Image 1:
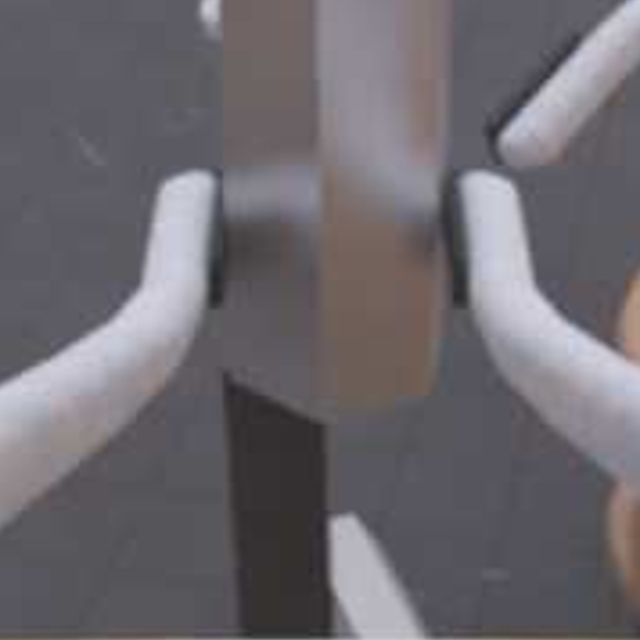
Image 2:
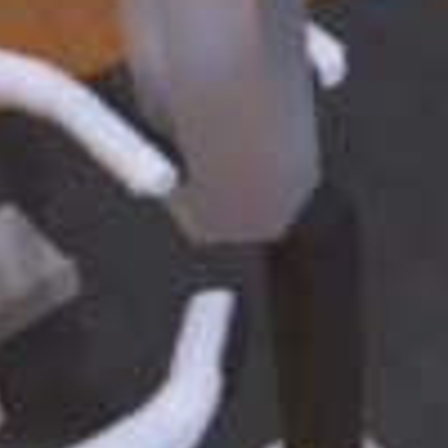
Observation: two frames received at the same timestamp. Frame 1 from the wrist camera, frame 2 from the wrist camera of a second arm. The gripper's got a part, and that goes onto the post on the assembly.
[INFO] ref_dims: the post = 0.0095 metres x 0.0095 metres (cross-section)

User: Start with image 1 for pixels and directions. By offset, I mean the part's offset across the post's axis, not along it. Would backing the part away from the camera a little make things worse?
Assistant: No
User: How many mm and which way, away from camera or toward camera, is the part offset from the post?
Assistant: 6.4 mm toward the camera.
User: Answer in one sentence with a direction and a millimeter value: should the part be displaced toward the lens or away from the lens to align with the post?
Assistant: It should be displaced 6.4 mm away from the lens.
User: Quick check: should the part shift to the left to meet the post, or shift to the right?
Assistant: It should shift to the left.
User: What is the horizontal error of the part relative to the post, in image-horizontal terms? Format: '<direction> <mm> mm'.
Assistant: right 5.9 mm
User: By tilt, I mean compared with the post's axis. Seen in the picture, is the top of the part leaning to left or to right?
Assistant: right
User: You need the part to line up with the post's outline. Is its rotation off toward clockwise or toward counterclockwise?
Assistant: It's off toward clockwise.
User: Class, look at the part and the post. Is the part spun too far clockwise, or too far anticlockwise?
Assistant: clockwise
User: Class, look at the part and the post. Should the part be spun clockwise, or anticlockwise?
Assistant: anticlockwise
